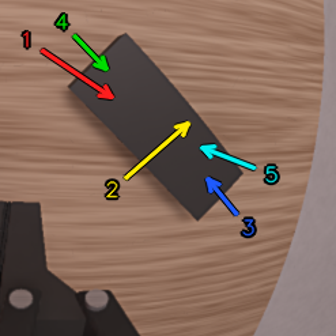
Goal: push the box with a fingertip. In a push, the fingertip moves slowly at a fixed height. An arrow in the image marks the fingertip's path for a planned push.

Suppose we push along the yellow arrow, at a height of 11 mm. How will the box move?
It slides, and turns counterclockwise by about 35° (seen from above).
